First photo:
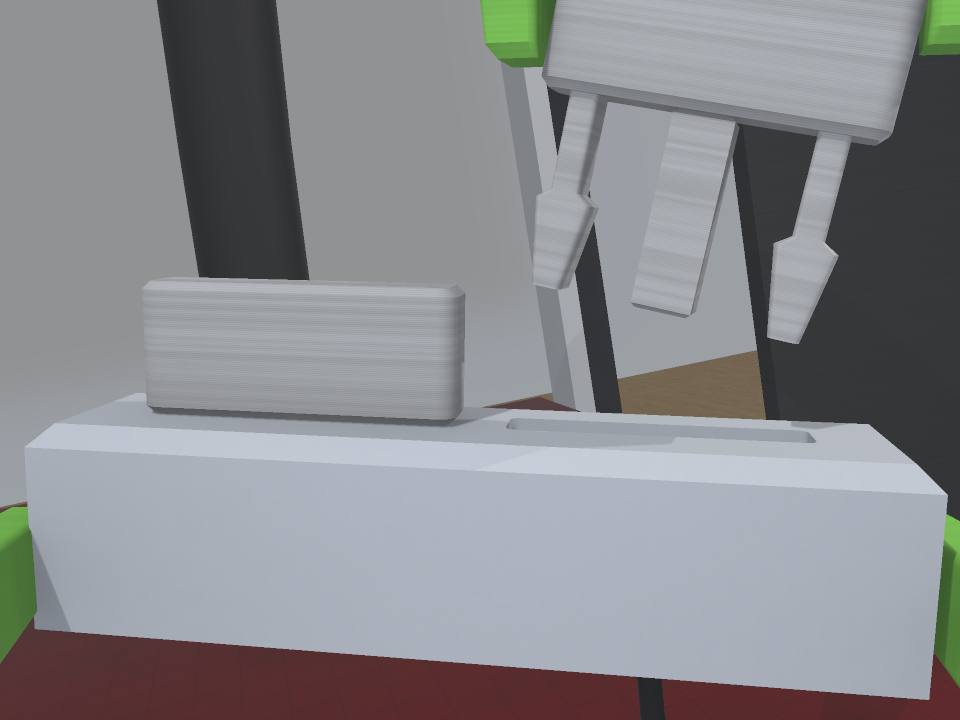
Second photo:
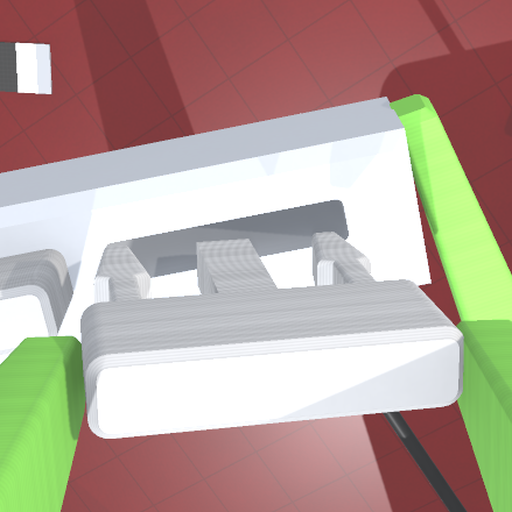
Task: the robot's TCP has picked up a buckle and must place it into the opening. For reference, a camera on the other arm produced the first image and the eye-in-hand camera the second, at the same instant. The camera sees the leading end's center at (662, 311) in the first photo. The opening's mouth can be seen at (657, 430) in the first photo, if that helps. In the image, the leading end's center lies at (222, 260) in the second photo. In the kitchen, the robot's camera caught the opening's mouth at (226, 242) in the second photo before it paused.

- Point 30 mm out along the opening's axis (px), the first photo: (668, 165)
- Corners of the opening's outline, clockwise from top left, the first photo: (511, 417), (807, 430), (818, 443), (505, 429)
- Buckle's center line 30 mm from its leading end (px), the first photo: (723, 45)
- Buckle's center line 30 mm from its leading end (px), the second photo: (266, 351)
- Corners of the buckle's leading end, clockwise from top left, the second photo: (103, 247), (336, 231), (336, 273), (105, 290)
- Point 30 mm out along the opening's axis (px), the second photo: (221, 326)
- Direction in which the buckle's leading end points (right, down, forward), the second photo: [-0.18, -0.24, 0.95]
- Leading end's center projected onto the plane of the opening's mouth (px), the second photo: (224, 227)
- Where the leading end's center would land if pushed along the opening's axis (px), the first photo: (657, 426)
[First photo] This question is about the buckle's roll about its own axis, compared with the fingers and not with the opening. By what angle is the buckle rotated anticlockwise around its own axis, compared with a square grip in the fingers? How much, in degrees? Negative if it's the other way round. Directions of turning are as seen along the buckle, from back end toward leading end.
-2
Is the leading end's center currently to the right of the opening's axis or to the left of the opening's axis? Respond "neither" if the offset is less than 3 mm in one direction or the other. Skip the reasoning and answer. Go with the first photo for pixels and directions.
neither
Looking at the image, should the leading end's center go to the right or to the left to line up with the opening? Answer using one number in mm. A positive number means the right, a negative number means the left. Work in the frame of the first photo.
0
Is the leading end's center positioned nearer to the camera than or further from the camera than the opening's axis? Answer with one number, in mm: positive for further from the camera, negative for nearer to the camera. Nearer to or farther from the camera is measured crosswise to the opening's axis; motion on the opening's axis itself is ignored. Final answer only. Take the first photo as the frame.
2
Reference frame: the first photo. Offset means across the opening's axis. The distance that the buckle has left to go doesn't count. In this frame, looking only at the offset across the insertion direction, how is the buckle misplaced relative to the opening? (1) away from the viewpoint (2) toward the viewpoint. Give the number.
1
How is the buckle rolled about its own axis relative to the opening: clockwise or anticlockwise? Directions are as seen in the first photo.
Clockwise
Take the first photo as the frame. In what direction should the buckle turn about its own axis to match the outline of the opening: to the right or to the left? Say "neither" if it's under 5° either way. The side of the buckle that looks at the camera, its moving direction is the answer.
Right
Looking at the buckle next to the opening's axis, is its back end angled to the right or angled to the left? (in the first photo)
Right
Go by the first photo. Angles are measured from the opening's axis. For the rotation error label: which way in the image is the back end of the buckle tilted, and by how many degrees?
Right, 10°
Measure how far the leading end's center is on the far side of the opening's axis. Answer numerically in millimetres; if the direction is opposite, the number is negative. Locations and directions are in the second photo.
-2
